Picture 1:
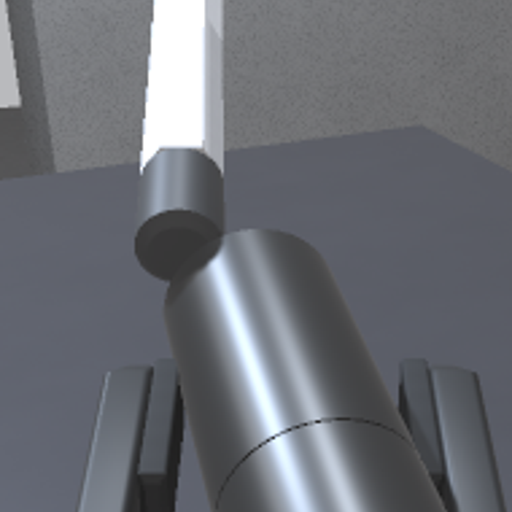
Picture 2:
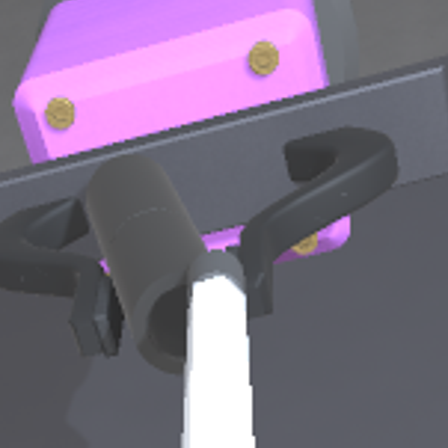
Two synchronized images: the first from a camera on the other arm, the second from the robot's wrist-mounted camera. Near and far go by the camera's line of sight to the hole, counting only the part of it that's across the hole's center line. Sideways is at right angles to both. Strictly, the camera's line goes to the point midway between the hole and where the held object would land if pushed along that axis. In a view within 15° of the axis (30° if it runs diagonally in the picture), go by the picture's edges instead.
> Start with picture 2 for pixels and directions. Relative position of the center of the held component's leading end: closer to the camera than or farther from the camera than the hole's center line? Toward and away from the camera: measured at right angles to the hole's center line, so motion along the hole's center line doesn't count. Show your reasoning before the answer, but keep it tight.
Picture 2: leading end at (216, 274), hole at (185, 323)
Picture 1: leading end at (179, 254), hole at (250, 306)
Let g be the gap along the axis, d the offset away from picture 2's camera, and s the offset to the right in picture 2
s ≈ 6.3 mm
In picture 2 it looks -3.8 mm out along the axis: 0.4 g + 0.91 d - 0.04 s = -3.8
In picture 1 it looks 5.7 mm out along the axis: 0.56 g - 0.75 d + 0.36 s = 5.7
Solving: g = 0.6 mm, d = -4.1 mm
Answer: closer

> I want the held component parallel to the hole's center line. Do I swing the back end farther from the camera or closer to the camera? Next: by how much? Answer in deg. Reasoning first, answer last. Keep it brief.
If it were straight, the held component would be seen about 23° from end-on
It's seen about 17° from end-on
Its back end leans 23 - 17 = 6° closer to the camera, so its leading end points farther from the camera
Answer: farther, 6 degrees

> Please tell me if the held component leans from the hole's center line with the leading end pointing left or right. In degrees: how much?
right, 9 degrees
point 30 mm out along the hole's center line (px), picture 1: (194, 148)
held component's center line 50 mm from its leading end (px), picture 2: (217, 435)
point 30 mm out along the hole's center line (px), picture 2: (230, 424)
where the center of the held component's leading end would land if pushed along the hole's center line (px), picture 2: (215, 273)
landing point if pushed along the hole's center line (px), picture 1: (180, 258)

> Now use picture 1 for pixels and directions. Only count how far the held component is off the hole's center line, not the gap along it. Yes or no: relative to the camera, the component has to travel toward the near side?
No

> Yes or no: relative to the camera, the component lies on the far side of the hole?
No

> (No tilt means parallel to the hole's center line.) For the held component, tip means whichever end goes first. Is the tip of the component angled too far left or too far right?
Too far left

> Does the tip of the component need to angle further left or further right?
Further right

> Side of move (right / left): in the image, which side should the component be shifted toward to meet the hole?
Right

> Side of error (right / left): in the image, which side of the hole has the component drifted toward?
Left
